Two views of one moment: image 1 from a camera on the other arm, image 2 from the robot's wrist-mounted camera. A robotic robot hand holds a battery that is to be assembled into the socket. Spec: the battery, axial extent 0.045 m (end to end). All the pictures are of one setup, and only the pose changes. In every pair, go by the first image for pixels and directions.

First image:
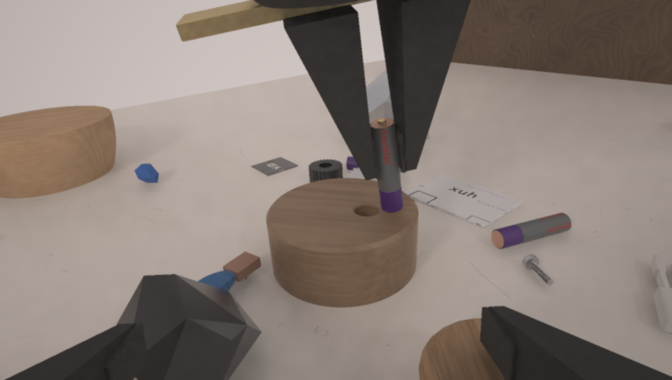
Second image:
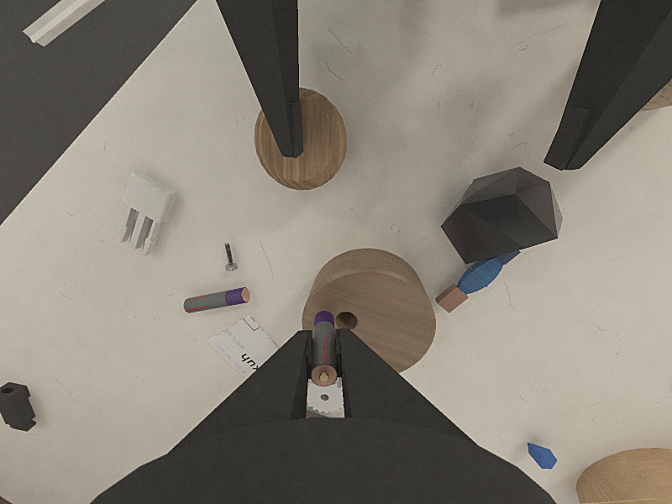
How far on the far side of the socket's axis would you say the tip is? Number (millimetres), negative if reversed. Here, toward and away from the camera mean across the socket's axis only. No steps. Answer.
0.0

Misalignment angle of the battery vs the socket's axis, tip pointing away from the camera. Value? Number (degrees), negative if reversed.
10

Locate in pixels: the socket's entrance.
(366, 209)

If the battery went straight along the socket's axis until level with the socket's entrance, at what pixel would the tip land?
(392, 209)

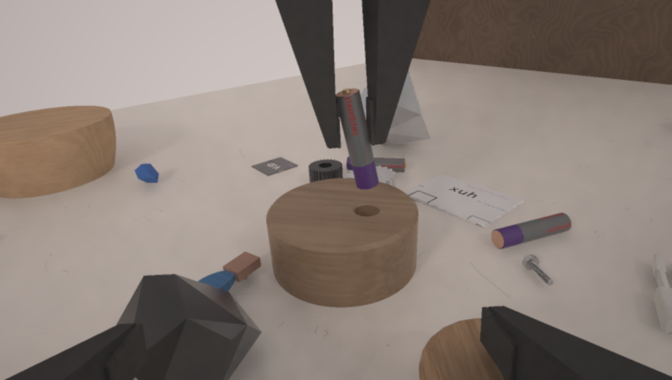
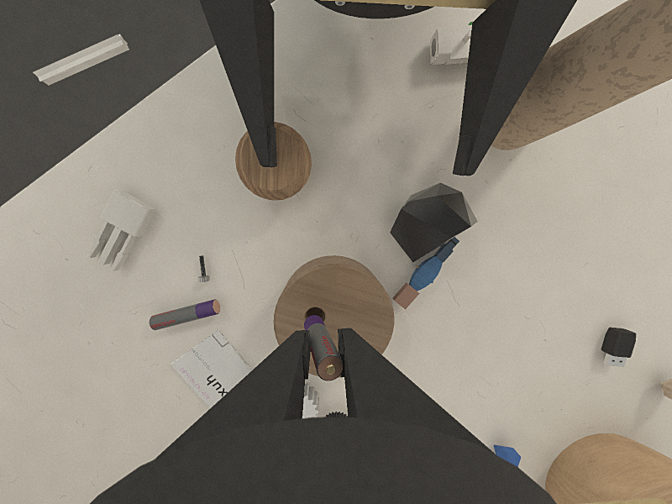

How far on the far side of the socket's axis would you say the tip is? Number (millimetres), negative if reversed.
-2.2

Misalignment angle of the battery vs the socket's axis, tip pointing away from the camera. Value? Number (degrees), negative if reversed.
4

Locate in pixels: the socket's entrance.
(366, 209)

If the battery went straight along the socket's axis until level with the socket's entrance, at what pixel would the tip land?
(368, 211)

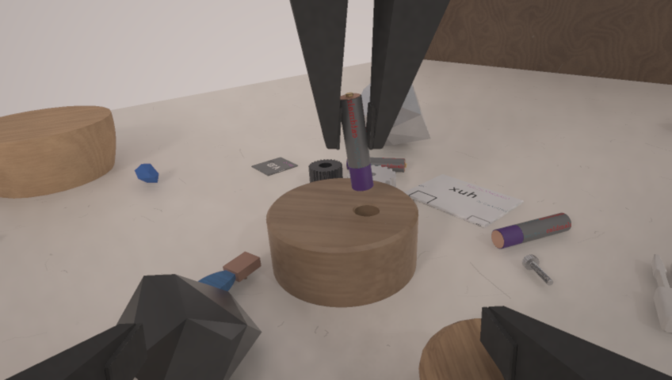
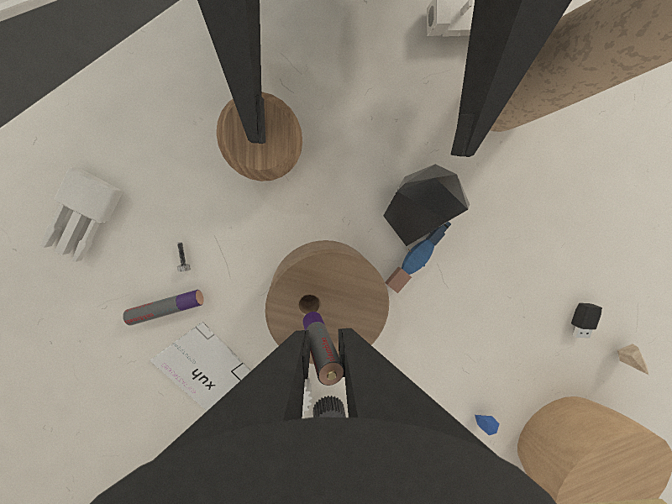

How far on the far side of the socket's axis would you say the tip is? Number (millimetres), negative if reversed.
4.0

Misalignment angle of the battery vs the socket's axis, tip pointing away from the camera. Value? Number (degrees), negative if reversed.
1

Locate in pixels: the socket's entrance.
(366, 209)

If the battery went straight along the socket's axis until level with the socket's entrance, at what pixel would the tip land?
(363, 205)

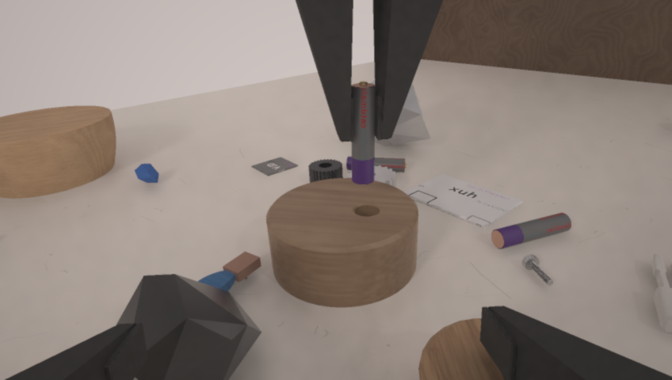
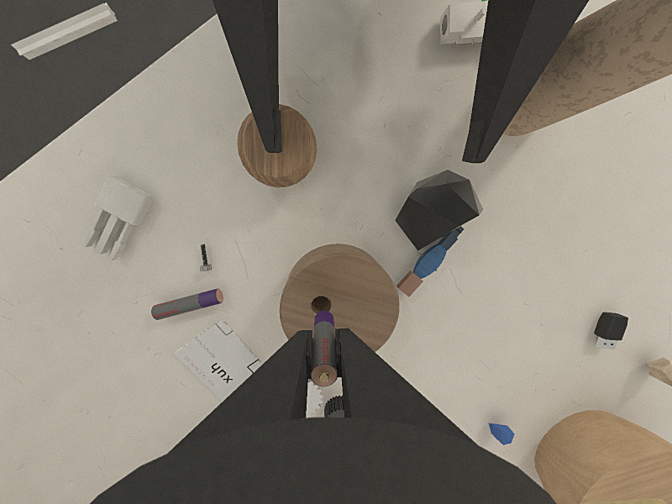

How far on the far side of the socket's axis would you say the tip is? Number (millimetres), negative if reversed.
0.7

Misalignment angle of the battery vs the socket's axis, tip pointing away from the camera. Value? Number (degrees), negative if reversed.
-1

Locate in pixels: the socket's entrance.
(366, 209)

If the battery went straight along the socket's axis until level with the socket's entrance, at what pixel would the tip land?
(363, 208)

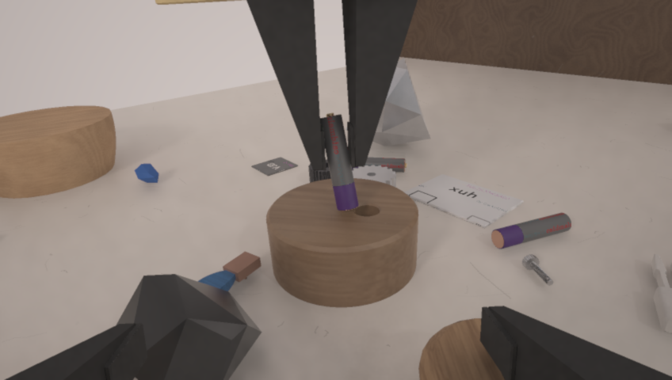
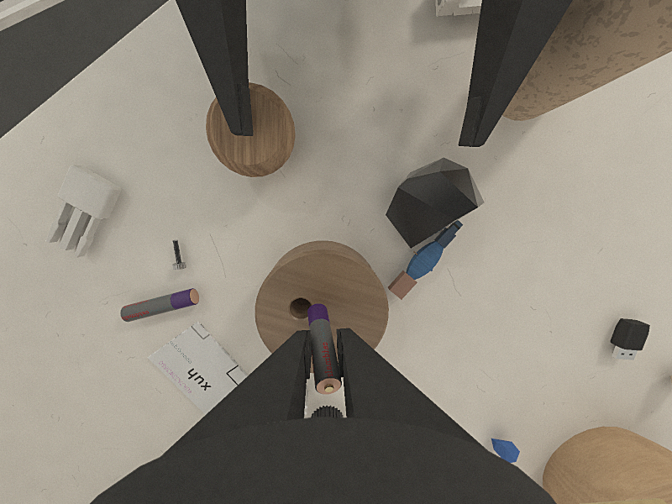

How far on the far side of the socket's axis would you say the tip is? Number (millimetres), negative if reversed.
-0.8

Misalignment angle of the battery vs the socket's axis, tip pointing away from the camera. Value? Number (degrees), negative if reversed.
-15

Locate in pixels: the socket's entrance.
(366, 209)

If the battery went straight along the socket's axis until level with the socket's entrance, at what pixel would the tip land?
(348, 210)
